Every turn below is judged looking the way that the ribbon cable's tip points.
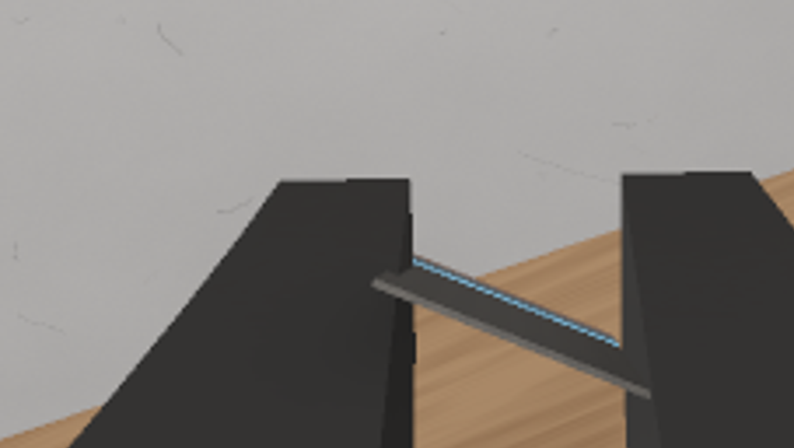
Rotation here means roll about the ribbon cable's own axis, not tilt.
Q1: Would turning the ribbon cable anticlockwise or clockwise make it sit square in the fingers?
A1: anticlockwise
